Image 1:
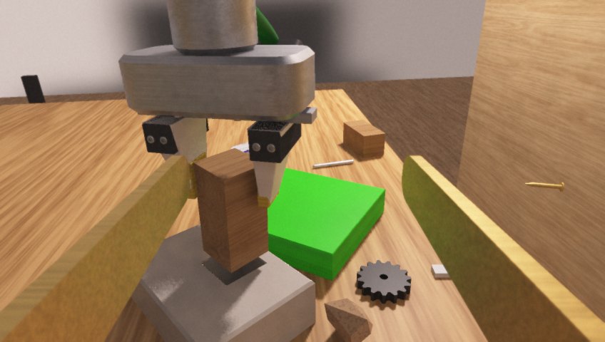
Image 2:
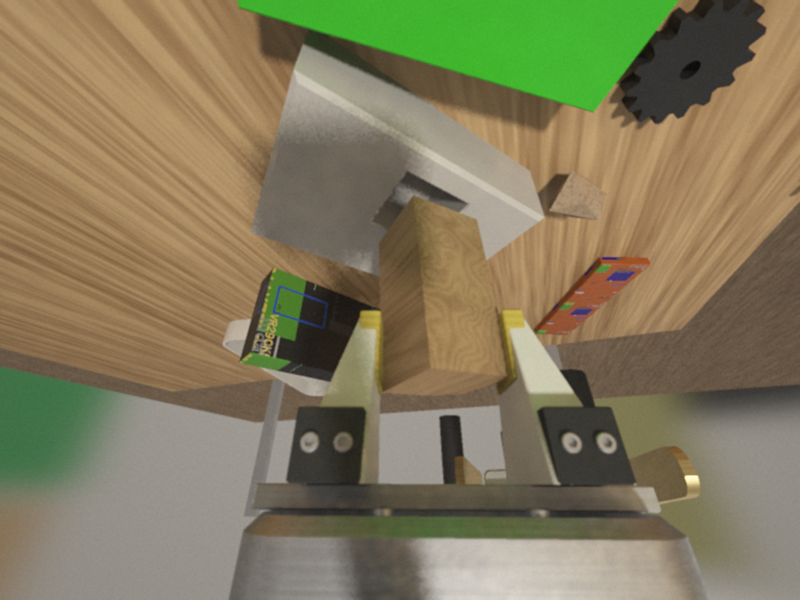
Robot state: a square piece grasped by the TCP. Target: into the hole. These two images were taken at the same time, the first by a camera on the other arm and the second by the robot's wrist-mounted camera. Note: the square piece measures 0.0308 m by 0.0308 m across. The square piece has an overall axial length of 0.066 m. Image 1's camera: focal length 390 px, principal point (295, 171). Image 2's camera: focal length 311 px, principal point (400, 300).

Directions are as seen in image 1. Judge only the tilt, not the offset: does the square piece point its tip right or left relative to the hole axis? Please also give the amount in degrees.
Left, 1.9 degrees
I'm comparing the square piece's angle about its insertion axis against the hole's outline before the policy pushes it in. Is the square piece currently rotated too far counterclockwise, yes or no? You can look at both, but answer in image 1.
Yes.
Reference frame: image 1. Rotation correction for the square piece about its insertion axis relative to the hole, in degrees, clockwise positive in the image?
+2.9
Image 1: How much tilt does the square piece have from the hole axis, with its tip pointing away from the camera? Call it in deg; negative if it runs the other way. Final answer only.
3.4
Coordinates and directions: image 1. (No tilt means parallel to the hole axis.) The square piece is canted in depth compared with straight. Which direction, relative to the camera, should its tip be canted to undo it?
Toward the camera
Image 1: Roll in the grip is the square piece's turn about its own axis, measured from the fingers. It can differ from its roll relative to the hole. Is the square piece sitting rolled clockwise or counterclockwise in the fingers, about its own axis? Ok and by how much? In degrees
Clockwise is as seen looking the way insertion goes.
Clockwise, 29.6 degrees
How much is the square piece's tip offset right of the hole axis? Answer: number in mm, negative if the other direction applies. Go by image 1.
2.7
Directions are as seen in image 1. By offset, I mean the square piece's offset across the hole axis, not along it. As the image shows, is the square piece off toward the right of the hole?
Yes
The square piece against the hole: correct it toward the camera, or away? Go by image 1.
away
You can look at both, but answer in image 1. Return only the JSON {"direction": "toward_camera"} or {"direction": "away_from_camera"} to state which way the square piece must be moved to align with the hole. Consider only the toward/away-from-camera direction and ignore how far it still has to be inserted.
{"direction": "away_from_camera"}
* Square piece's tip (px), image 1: (235, 250)
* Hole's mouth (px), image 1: (233, 262)
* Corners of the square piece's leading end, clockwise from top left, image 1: (203, 250), (240, 231), (268, 251), (231, 273)
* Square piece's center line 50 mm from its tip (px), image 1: (231, 185)
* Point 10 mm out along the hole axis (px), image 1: (231, 250)
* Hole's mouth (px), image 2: (418, 214)
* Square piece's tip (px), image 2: (426, 231)
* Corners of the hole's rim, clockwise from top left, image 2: (407, 172), (468, 205), (426, 245), (371, 222)
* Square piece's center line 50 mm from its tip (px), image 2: (439, 340)
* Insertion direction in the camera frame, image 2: [0.00, -0.86, 0.51]
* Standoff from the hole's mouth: 10.6 mm
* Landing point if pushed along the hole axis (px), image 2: (425, 214)
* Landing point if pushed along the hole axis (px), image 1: (237, 263)
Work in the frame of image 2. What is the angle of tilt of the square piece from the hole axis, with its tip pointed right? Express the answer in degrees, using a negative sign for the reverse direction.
-3.1
